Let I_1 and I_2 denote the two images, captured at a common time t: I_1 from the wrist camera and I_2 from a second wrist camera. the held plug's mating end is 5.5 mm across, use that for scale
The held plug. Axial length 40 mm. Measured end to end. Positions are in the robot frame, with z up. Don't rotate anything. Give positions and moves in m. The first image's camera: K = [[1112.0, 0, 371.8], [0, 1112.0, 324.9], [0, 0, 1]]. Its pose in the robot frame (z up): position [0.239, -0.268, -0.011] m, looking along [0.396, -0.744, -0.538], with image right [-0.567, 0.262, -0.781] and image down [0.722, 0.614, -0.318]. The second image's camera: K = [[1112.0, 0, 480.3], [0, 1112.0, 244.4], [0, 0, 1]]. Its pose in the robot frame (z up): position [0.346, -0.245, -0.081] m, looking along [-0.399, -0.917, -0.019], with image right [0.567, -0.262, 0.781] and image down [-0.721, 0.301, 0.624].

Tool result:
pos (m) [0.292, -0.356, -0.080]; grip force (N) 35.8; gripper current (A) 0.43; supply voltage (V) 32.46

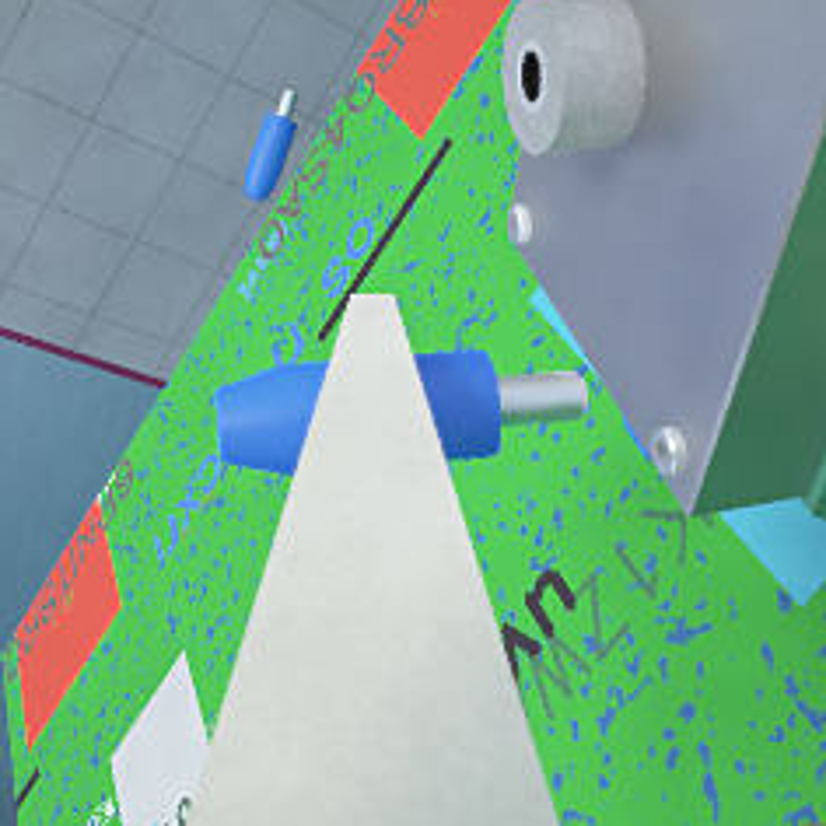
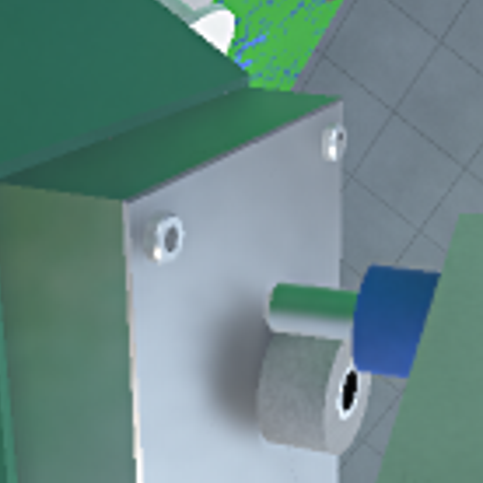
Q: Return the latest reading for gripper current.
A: 0.43 A

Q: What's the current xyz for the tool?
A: [0.292, -0.356, -0.080]
